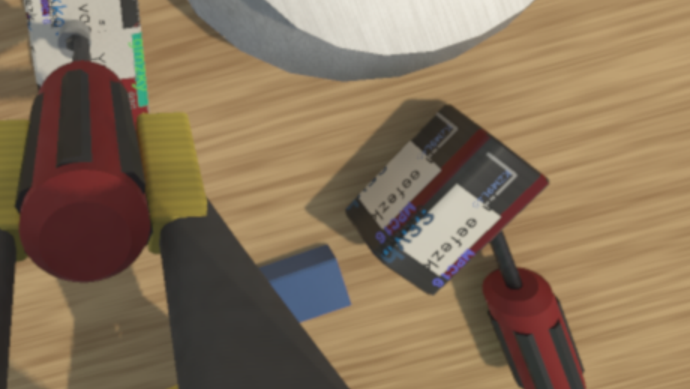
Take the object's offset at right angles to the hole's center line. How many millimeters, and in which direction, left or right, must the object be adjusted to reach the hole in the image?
2 mm, left
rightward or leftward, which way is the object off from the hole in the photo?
rightward
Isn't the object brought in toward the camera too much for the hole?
Yes
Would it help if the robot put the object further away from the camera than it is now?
Yes
